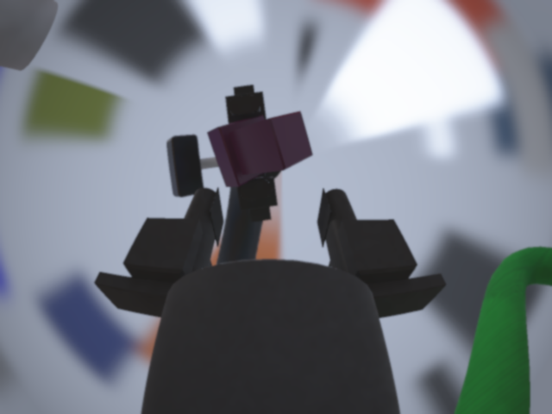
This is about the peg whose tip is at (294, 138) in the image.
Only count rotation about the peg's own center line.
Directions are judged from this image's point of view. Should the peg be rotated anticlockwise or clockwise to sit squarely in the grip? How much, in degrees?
clockwise, 13.4°

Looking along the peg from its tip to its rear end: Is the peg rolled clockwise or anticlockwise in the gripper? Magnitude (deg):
anticlockwise, 13.4°

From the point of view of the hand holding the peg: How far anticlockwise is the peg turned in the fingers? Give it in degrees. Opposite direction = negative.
-13.4
